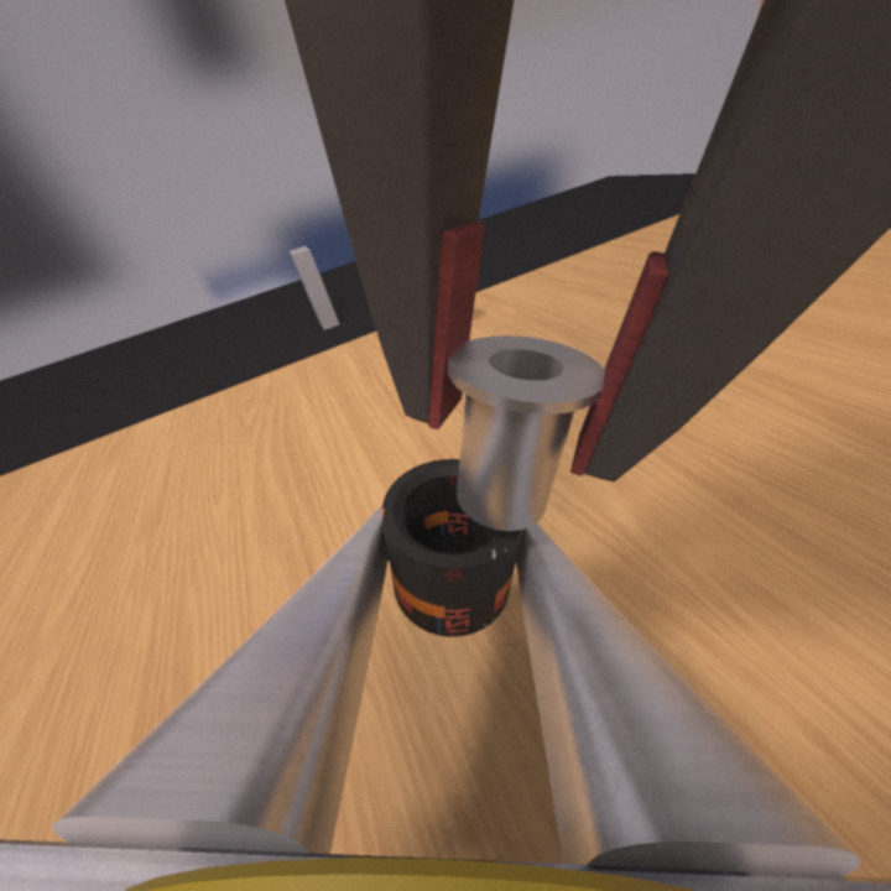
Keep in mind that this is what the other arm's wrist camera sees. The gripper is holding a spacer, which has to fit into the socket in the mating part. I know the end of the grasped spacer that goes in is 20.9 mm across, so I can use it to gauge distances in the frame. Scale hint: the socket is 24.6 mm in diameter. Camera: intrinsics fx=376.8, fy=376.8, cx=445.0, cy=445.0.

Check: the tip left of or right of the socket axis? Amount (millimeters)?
Right, 11.2 mm
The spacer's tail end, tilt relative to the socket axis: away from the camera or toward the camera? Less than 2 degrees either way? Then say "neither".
Away
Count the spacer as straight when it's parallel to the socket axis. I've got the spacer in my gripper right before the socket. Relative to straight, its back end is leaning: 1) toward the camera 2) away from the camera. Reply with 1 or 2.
2
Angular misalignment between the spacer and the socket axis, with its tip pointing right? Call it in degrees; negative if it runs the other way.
-2
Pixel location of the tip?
(501, 496)
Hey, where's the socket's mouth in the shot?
(453, 505)
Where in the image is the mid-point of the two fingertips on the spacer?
(509, 433)
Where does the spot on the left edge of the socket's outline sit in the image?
(402, 500)
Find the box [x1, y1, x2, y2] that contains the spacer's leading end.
[457, 467, 546, 530]
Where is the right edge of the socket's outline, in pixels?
(504, 510)
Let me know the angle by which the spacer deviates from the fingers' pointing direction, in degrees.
3 degrees
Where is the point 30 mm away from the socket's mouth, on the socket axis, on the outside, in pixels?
(455, 397)
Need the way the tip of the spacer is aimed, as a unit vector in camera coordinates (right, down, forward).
[-0.05, 0.80, 0.59]
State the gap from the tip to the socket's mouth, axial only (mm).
3.2 mm
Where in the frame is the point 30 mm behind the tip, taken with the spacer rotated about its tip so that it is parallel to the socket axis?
(516, 382)
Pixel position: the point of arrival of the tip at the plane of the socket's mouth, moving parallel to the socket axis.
(500, 505)
